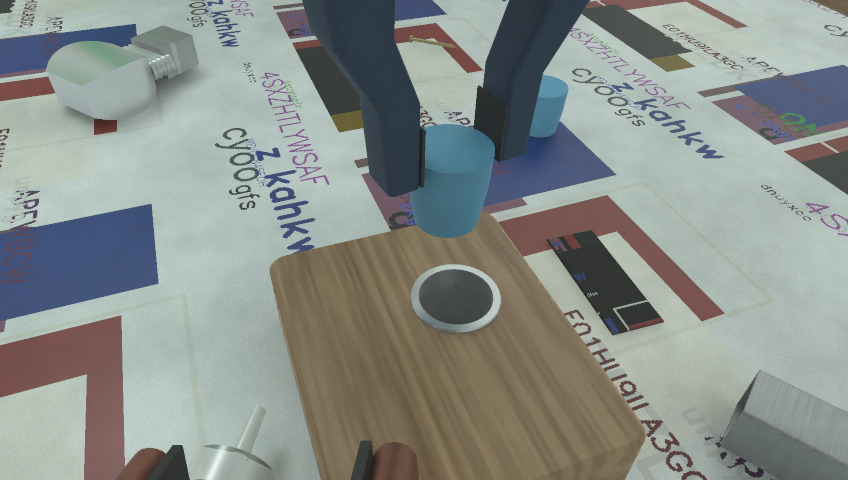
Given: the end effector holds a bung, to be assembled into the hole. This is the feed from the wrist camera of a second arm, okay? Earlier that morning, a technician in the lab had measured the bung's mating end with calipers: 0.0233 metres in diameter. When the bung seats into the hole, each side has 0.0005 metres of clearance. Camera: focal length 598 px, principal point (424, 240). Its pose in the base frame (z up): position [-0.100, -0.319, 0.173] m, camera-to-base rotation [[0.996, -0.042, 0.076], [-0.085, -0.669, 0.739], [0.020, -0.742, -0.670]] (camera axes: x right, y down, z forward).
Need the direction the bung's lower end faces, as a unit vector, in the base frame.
[-0.01, 0.00, -1.00]
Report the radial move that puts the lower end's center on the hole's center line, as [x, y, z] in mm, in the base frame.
[3.5, -8.5, 0.0]
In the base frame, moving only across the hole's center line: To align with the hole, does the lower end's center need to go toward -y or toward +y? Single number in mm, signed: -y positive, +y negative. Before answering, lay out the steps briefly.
Move to the right ≈ 4.8 mm, along [0.99, -0.17, 0.00]
Move away from the viewer ≈ -7.8 mm, along [0.17, 0.99, 0.00]
y: 4.8 × -0.17 + -7.8 × 0.99 = -8.5 mm
So: 8.5
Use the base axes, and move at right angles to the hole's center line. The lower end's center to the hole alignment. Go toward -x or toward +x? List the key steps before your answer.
Move to the right ≈ 4.8 mm, along [0.99, -0.17, 0.00]
Move away from the viewer ≈ -7.8 mm, along [0.17, 0.99, 0.00]
x: 4.8 × 0.99 + -7.8 × 0.17 = 3.4 mm
So: +x
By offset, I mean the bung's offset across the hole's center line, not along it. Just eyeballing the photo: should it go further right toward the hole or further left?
It should go further right.
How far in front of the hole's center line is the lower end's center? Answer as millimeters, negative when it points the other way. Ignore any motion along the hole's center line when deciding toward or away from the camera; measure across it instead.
-7.8
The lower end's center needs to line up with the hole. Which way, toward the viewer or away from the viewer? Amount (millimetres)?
toward, 7.8 mm
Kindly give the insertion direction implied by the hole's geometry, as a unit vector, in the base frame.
[0.00, 0.00, -1.00]
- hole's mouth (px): (455, 295)
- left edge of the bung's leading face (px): (414, 214)
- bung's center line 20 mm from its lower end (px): (449, 162)
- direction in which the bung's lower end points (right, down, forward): [-0.03, 0.74, 0.67]
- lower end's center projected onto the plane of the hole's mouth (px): (442, 277)
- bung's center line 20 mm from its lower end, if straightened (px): (449, 162)
